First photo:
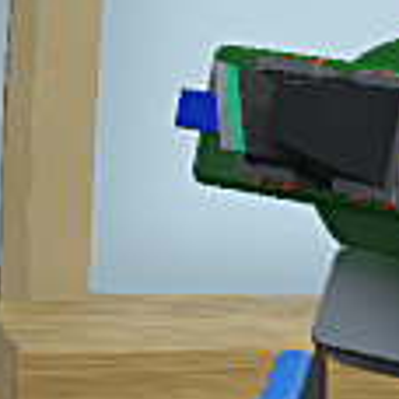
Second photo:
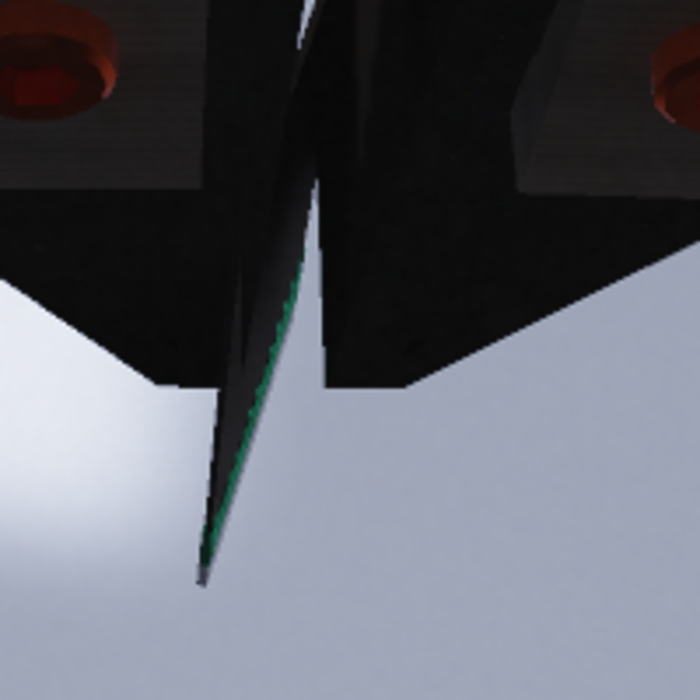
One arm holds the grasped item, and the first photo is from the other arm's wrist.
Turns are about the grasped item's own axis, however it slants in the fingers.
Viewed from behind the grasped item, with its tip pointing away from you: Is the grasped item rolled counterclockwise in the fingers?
No
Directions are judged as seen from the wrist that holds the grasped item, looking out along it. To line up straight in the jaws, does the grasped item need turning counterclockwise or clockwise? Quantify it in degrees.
18° counterclockwise
